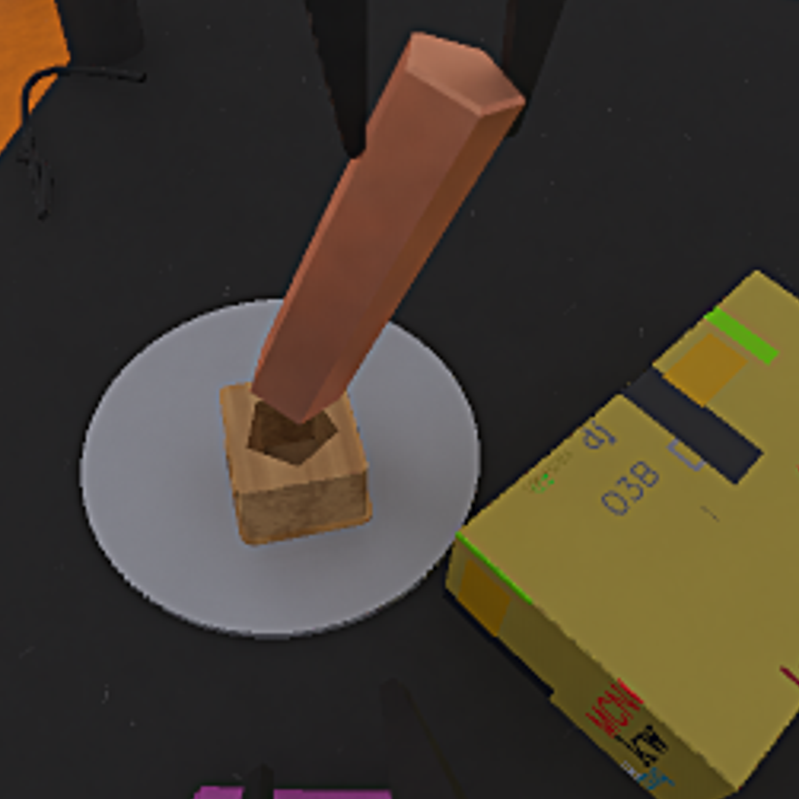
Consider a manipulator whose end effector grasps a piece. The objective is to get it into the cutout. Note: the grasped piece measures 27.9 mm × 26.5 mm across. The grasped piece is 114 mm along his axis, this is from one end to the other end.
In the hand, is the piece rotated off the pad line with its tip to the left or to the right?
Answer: Left
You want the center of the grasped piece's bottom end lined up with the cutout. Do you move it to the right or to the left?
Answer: Left
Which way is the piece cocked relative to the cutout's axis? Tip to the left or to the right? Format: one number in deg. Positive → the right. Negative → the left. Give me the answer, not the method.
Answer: -21
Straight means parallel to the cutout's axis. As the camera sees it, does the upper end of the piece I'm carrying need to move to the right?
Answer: No
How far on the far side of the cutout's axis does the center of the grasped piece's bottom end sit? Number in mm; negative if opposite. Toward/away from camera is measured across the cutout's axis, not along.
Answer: -5
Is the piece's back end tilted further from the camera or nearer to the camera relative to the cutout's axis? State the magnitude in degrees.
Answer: 4° nearer
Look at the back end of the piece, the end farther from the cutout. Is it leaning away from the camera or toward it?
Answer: Toward it
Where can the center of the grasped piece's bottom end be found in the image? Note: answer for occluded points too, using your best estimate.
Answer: x=292, y=385
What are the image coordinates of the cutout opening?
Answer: x=290, y=427
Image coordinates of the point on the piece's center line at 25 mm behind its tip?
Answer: x=320, y=333
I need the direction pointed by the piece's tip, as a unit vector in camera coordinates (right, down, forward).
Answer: [-0.38, 0.56, 0.74]
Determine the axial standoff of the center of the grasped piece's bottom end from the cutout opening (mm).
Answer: 28
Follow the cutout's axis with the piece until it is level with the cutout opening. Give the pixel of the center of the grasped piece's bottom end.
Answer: x=298, y=438
